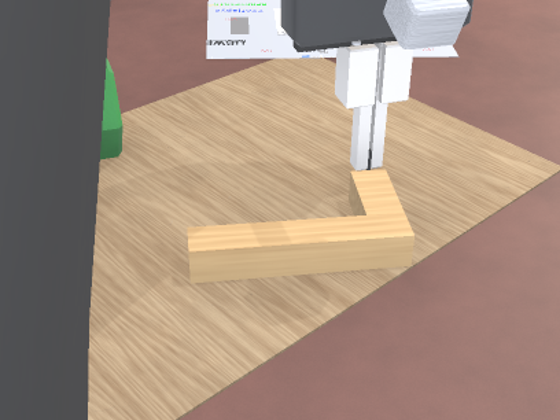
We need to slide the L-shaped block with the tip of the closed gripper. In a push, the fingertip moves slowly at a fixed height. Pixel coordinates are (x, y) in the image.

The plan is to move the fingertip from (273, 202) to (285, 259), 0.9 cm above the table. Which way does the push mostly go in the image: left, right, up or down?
down

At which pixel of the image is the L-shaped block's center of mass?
(322, 235)

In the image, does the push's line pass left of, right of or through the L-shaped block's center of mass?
Left of it

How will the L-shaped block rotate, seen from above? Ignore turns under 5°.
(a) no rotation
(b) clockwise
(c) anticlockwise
c
